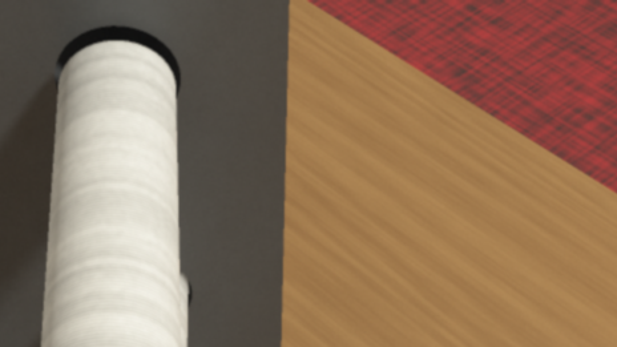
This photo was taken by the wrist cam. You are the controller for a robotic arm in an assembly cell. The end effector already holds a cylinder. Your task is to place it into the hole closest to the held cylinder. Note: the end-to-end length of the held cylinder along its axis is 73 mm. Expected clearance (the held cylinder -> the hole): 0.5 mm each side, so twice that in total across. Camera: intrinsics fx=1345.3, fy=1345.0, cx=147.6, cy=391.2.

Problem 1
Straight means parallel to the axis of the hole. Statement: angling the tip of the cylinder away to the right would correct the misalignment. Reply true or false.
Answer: true
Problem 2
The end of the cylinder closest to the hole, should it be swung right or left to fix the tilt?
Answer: It should be swung right.
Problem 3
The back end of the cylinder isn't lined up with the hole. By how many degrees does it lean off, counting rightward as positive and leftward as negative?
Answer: +2°
